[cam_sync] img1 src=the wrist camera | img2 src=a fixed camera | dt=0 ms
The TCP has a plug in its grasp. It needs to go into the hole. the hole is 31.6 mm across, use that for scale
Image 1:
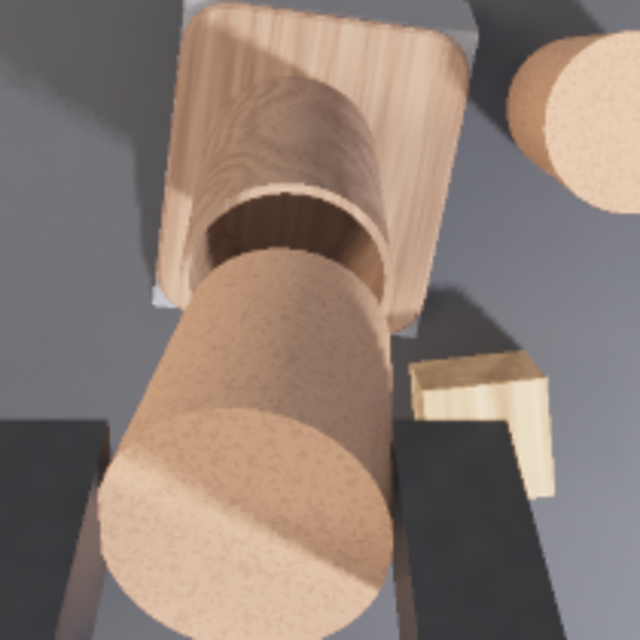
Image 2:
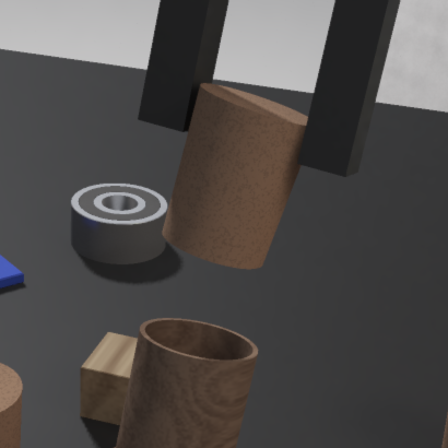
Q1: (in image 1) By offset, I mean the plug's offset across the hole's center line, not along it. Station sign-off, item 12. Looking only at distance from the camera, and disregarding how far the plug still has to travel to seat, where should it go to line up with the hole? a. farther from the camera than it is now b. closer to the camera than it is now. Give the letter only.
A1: a
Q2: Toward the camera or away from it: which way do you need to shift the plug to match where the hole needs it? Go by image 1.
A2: Away
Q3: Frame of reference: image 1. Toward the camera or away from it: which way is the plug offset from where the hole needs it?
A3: Toward
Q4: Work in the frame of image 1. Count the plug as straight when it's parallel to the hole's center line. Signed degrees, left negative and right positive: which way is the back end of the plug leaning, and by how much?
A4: -6°
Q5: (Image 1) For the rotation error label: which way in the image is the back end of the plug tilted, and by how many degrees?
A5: Left, 6°
